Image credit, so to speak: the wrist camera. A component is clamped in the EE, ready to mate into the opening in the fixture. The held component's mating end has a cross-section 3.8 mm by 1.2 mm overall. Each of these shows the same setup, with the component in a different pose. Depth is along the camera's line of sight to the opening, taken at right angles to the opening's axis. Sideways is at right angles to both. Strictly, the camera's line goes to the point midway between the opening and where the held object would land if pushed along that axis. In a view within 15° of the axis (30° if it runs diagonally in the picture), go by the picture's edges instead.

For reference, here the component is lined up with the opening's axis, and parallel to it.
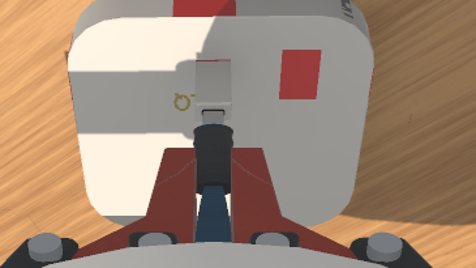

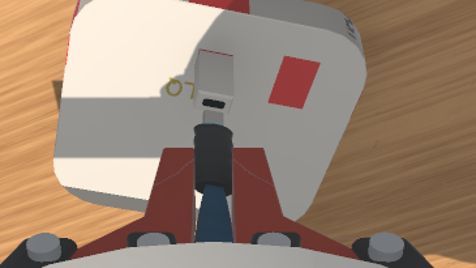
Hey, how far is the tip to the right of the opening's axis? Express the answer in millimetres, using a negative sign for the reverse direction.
-0.1

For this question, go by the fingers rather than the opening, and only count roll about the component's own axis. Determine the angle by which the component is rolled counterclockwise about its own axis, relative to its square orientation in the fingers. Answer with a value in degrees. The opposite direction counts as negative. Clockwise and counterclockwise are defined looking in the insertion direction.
-13

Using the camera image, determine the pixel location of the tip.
(213, 113)

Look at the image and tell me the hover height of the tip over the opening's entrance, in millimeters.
2.9

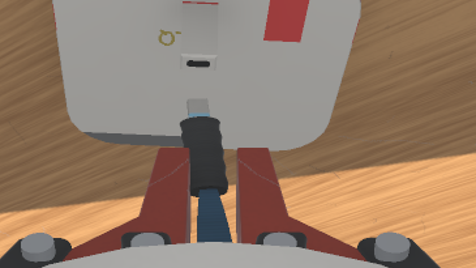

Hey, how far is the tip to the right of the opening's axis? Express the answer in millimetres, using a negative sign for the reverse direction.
0.0

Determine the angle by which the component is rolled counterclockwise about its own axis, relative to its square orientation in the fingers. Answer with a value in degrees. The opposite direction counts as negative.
-5

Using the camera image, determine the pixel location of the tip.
(197, 100)

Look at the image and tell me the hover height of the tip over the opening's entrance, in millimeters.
8.6

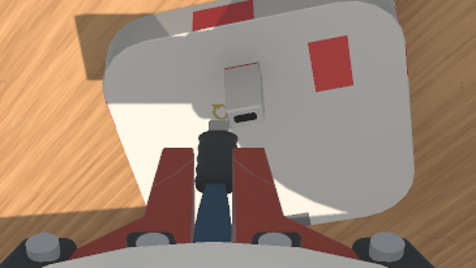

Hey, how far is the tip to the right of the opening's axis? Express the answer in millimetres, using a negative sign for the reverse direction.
-4.9

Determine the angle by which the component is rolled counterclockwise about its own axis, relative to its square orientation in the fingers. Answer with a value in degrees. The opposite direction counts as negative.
-1

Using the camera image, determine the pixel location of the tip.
(219, 123)

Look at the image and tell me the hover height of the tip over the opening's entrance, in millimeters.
0.3

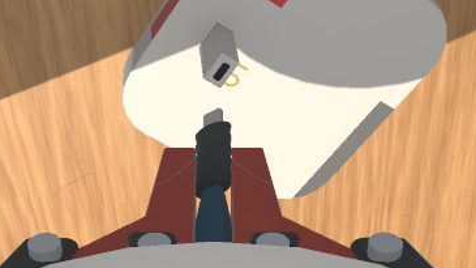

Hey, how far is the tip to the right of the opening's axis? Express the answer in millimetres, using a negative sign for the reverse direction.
-2.8

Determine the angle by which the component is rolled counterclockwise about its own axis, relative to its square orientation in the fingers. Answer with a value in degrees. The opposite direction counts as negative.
31

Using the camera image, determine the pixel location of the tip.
(213, 113)

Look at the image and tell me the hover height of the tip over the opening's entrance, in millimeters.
18.2

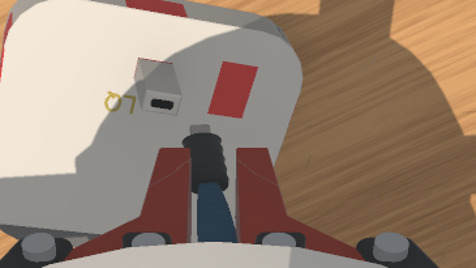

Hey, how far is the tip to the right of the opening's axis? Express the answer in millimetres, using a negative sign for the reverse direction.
5.4

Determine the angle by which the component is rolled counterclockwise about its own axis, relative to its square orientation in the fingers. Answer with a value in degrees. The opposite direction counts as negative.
1

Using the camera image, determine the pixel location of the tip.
(199, 127)

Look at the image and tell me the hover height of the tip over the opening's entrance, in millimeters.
0.3

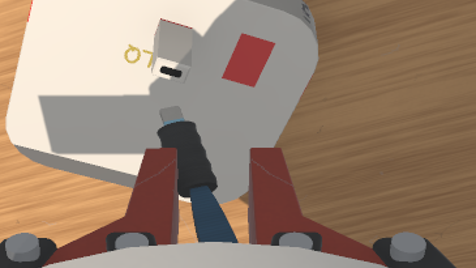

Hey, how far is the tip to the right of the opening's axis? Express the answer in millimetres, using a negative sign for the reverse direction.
0.1

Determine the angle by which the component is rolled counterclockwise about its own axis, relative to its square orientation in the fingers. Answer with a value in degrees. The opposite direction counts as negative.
-1

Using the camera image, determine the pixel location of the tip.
(169, 109)

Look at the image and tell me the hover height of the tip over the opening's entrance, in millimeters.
11.7

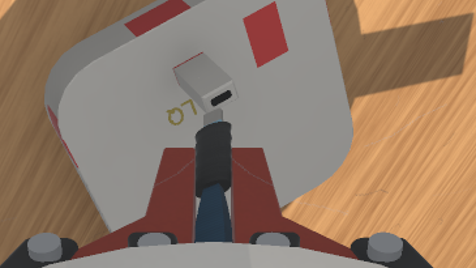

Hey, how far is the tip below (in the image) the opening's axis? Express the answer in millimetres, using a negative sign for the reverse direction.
3.0

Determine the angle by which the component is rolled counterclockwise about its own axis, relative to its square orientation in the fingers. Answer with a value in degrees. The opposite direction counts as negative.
29

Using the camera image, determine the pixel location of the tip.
(213, 113)

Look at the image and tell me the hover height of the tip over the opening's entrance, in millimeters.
1.0
